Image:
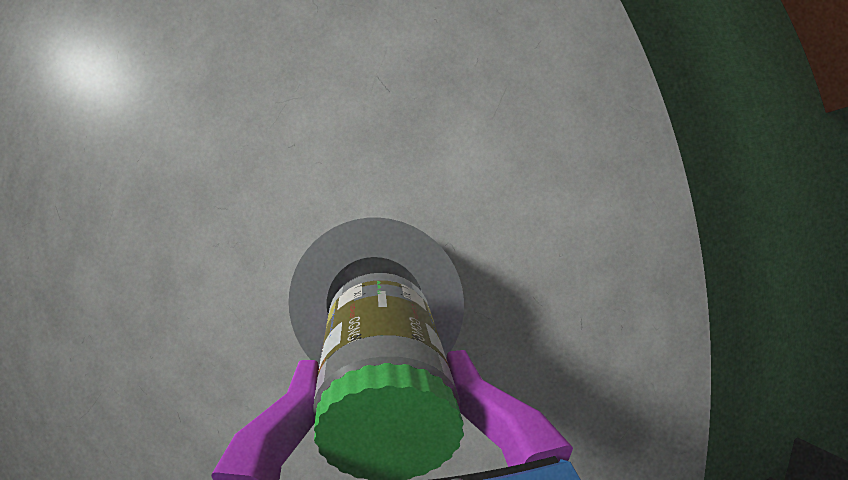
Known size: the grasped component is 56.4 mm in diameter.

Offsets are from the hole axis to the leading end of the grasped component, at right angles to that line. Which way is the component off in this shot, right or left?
It's off to the right.
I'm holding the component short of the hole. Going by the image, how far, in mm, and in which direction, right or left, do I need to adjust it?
3.4 mm, left
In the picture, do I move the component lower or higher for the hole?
Move it higher in the picture.
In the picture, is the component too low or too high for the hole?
It's too low in the picture.
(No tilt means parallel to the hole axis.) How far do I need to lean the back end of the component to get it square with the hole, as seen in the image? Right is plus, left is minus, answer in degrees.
-5°
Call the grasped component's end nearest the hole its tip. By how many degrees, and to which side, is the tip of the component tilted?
5° to the left
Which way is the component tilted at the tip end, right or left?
Left
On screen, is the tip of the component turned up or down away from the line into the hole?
up
